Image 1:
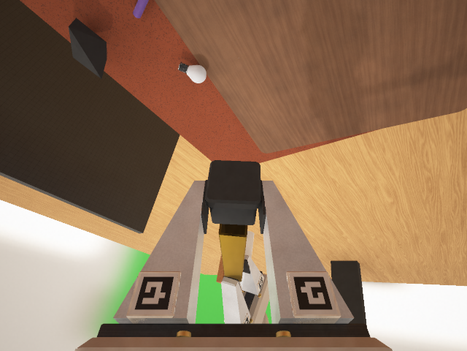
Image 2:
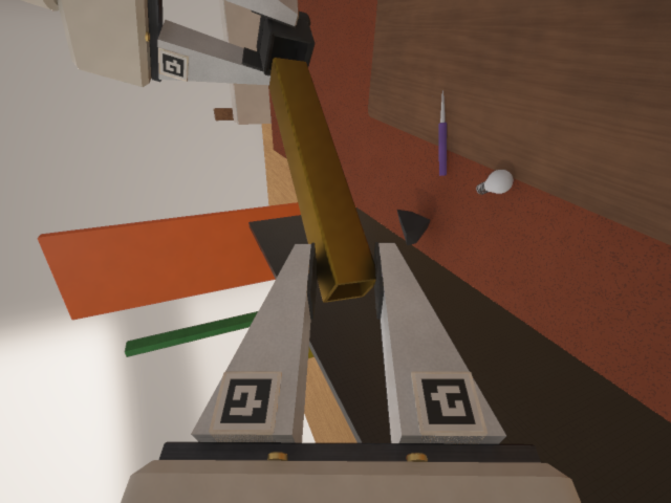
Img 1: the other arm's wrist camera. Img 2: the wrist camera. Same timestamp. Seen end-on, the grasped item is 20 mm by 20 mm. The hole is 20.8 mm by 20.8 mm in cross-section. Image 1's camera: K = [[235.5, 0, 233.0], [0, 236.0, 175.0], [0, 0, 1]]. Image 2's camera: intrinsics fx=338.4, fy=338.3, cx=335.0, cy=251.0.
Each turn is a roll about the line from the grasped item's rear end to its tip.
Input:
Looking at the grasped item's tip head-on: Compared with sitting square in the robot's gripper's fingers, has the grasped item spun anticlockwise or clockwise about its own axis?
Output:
anticlockwise
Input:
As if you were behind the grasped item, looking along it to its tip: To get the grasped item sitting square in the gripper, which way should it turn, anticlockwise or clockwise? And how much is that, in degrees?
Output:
anticlockwise, 19°
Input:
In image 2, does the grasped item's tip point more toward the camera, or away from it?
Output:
away
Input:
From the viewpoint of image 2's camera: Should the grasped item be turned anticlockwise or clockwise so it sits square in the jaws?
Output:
anticlockwise
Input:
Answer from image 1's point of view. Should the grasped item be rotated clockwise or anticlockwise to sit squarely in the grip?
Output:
clockwise
